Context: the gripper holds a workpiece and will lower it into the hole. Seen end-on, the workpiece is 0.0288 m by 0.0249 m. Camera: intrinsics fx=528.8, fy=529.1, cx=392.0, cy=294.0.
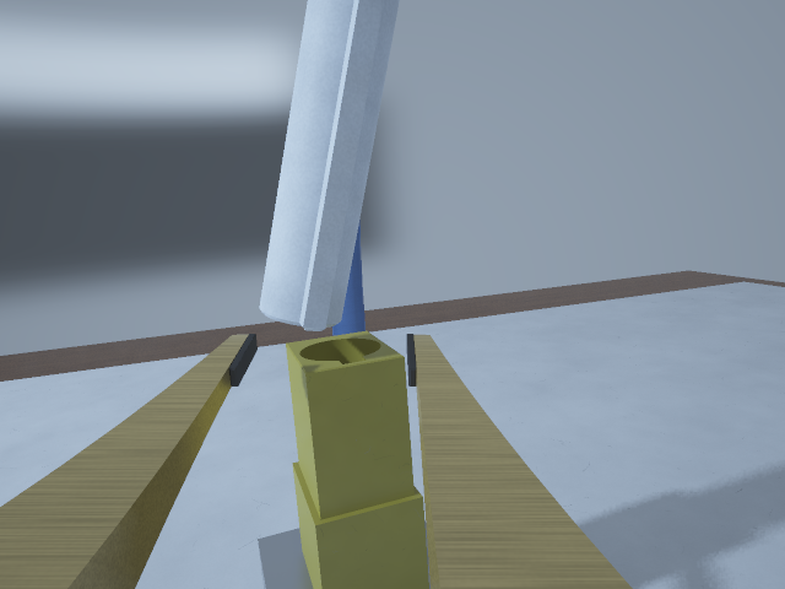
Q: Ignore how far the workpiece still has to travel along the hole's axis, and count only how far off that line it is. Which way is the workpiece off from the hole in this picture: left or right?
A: left
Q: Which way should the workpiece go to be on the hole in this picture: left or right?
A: right
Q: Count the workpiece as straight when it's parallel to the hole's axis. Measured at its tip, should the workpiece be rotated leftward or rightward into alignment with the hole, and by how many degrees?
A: Rightward, 15°
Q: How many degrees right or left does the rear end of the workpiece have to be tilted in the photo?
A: 15° left.
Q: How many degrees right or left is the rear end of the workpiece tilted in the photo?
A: 15° right.
